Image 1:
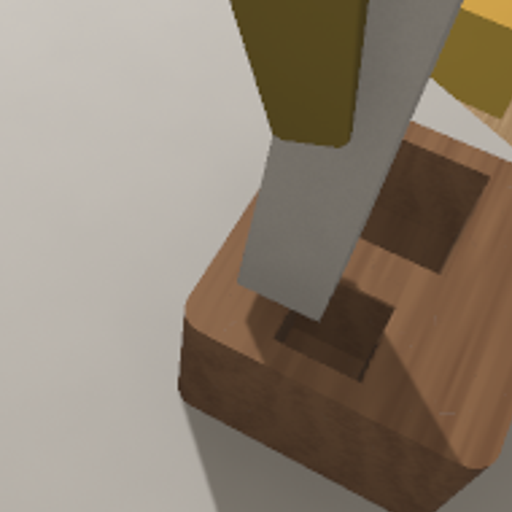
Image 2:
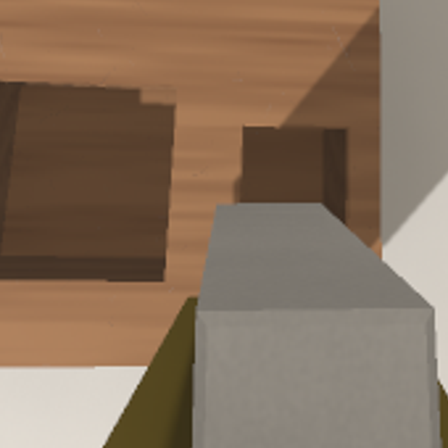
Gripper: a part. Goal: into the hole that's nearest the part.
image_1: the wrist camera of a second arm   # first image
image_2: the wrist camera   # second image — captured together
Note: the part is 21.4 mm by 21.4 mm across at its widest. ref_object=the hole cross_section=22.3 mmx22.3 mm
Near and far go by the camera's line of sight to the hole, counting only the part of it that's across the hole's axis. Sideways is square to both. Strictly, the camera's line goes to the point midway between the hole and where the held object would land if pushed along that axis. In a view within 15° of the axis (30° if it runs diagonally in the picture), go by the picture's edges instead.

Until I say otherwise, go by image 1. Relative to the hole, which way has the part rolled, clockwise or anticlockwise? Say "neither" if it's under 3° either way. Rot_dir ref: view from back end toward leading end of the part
neither
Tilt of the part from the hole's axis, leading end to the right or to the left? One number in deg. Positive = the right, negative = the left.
-1
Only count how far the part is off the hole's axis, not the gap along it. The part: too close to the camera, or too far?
Too far
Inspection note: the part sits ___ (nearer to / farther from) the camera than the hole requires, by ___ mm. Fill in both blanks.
Farther from, 7.3 mm
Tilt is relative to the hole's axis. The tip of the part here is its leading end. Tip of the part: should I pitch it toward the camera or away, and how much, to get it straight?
Away, 4°
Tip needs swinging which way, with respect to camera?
Away from the camera.
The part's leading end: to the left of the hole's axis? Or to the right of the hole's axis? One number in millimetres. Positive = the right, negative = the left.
-13.6
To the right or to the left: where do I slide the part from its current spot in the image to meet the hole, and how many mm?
To the right, 13.6 mm
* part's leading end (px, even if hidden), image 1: (293, 273)
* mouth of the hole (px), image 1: (335, 322)
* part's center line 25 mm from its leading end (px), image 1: (316, 206)
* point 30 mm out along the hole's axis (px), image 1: (366, 253)
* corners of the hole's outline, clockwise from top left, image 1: (312, 269), (395, 308), (360, 380), (273, 337)
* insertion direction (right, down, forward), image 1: [-0.05, 0.51, 0.86]
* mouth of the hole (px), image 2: (294, 183)
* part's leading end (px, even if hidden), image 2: (268, 259)
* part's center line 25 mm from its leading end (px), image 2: (273, 282)
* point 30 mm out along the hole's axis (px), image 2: (317, 196)
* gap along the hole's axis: 3.1 mm
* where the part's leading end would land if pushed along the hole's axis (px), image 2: (266, 257)
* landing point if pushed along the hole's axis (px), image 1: (291, 279)
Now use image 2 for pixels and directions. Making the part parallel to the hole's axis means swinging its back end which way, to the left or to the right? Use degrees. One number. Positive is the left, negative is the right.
-4
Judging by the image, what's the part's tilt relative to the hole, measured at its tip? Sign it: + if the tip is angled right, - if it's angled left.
4°
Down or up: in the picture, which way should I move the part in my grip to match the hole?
up
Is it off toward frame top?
No
